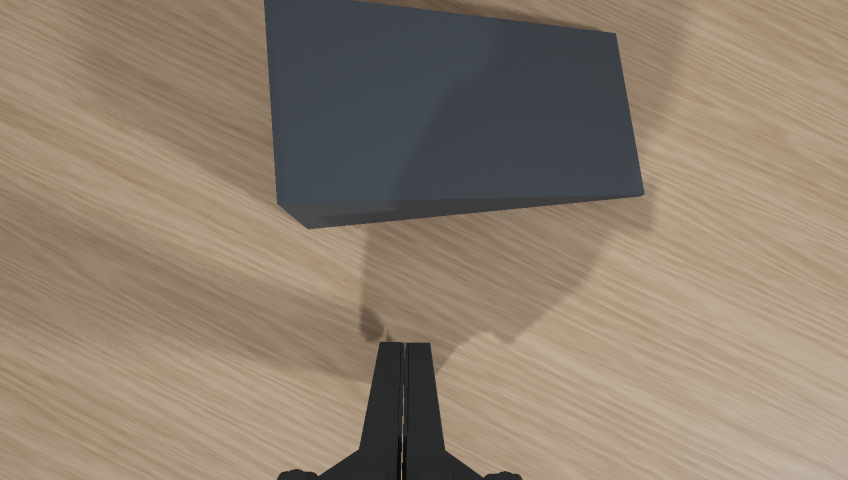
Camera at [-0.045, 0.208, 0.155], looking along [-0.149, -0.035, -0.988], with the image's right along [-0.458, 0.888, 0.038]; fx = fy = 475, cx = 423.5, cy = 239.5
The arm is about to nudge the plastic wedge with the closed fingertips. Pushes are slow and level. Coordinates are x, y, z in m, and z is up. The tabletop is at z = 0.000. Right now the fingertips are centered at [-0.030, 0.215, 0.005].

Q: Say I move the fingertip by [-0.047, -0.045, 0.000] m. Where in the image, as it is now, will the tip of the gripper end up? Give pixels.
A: [348, 168]

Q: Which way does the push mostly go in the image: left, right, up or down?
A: up

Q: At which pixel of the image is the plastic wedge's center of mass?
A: [421, 118]

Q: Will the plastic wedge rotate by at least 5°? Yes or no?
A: Yes
